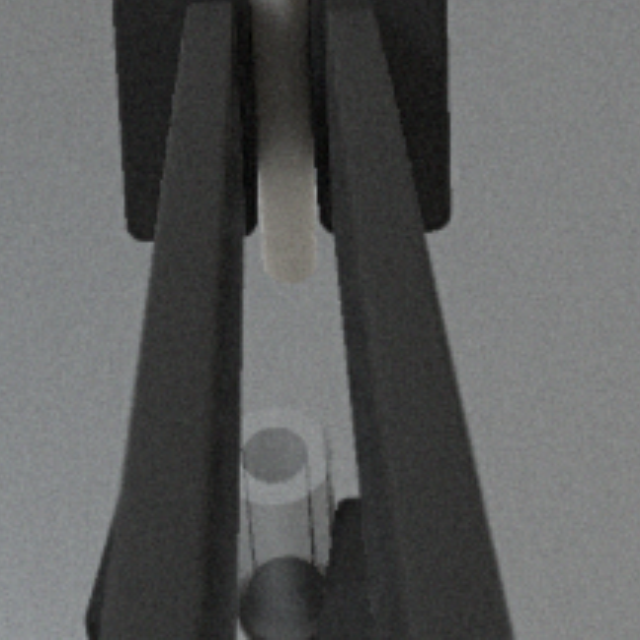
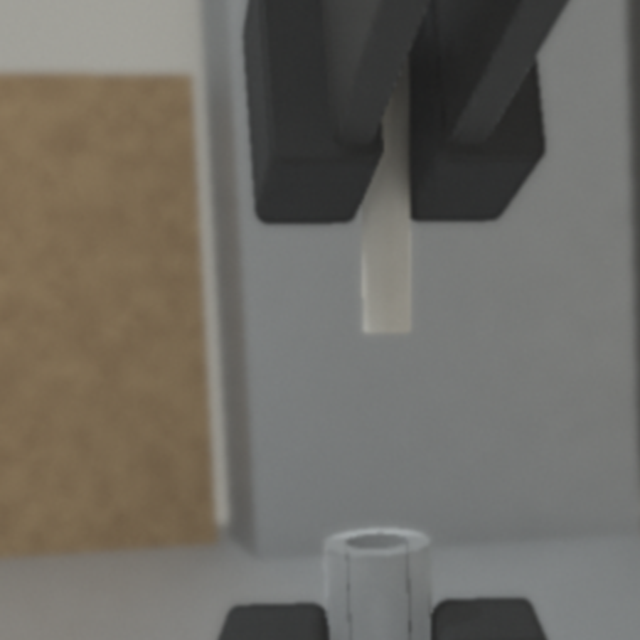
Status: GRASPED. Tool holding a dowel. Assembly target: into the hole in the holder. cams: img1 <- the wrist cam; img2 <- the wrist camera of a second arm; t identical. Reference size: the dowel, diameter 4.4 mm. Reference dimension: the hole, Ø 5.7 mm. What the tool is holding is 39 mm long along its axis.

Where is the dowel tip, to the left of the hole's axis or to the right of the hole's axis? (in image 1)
Right
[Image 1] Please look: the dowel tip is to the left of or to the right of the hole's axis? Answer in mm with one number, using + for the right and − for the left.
+2.7
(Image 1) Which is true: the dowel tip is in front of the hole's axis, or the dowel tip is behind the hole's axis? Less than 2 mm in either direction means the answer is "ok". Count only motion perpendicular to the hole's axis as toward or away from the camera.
Behind
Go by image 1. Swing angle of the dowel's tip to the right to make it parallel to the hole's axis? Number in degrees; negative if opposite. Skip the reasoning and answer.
+1
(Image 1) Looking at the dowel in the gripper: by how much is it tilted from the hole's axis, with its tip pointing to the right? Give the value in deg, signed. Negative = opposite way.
-1
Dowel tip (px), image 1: (290, 262)
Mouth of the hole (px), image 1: (274, 454)
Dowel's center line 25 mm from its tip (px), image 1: (280, 30)
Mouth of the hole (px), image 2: (376, 541)
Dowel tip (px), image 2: (386, 331)
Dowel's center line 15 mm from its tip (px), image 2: (385, 164)
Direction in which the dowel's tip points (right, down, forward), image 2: [0.01, 0.97, 0.24]
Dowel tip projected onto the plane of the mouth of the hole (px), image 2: (393, 527)
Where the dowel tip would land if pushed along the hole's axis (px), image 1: (301, 408)
